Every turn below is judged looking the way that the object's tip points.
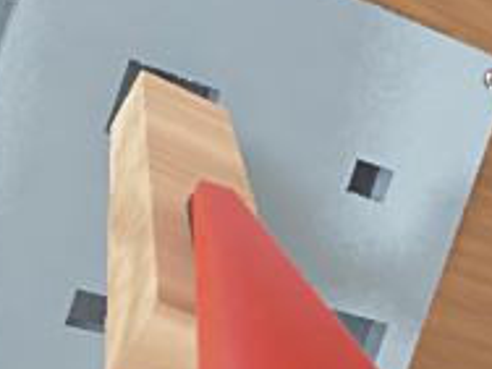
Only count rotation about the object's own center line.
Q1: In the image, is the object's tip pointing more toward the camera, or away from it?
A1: Away

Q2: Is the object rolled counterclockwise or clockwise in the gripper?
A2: Clockwise
